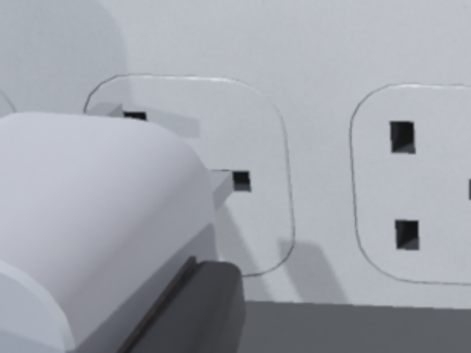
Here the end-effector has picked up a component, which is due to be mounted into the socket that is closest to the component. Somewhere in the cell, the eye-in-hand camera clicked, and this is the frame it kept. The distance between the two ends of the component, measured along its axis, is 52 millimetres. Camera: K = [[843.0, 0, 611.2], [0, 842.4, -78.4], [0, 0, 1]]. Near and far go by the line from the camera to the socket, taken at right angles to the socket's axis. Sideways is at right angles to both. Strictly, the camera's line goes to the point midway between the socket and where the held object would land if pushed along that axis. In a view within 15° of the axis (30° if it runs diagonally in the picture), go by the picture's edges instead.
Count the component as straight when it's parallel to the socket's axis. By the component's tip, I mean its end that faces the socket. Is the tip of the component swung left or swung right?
It's swung right.
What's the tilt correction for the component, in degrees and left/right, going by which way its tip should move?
2° left
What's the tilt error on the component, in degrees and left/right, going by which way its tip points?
2° right
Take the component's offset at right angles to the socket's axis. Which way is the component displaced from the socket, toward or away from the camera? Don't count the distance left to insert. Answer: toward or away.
toward
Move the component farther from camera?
Yes
